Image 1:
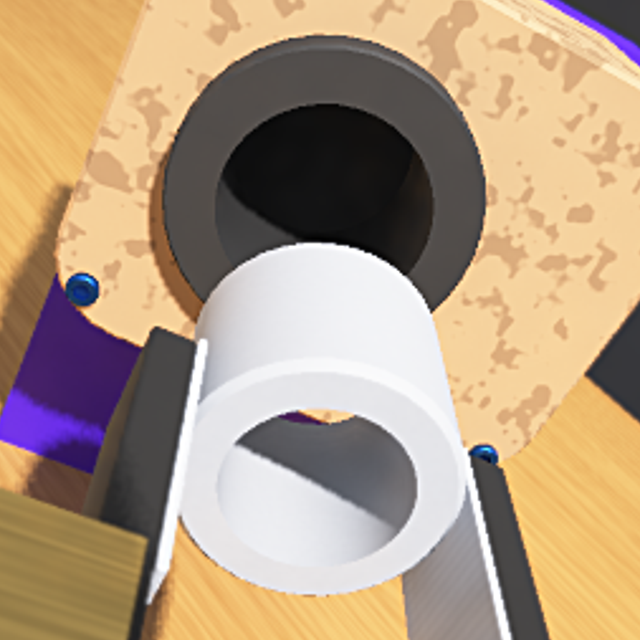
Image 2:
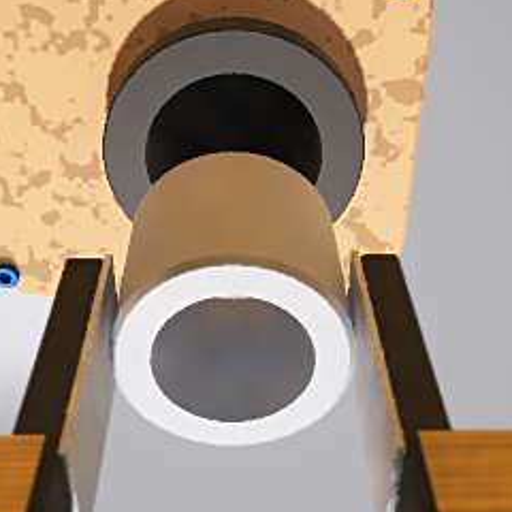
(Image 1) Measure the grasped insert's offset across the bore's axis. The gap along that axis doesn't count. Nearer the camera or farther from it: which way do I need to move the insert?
Nearer the camera.
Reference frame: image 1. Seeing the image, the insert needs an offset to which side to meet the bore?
The right
